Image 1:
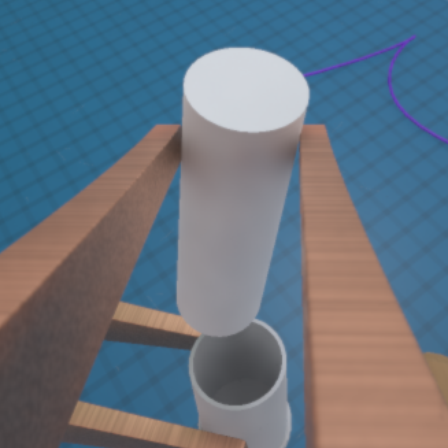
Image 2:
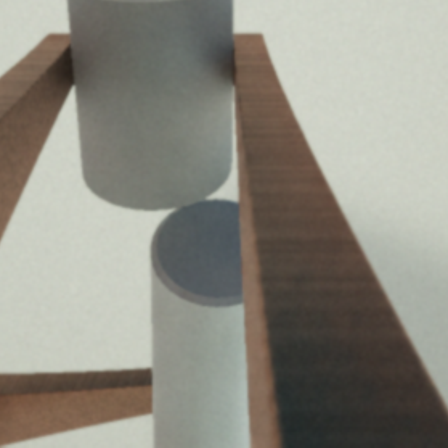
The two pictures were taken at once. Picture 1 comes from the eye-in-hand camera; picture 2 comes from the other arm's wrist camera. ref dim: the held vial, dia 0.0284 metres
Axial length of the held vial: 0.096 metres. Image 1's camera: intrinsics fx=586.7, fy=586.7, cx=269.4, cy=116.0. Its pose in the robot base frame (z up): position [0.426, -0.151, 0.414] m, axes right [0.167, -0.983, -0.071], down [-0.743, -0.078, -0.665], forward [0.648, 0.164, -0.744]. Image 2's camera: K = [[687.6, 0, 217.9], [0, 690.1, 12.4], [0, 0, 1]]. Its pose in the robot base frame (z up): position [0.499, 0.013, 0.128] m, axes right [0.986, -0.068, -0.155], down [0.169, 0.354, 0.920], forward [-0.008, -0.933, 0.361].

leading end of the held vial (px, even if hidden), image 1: [218, 297]
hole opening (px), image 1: [237, 360]
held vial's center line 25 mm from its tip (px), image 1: [224, 257]
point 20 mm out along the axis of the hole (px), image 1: [233, 328]
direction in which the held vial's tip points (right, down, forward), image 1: [-0.13, 0.71, 0.69]
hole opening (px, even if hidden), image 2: [157, 163]
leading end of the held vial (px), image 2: [216, 245]
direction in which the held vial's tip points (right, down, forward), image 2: [0.04, -0.85, -0.52]
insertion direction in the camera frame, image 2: [0.00, -0.93, -0.37]
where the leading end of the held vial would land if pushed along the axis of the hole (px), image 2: [216, 189]
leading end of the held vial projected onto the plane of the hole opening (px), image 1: [222, 320]
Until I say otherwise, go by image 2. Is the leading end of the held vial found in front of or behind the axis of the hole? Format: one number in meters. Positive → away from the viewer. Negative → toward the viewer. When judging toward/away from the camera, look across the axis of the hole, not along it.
-0.0103
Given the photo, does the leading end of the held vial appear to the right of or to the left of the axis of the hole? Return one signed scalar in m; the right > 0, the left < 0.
0.0124
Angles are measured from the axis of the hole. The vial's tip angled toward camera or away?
toward
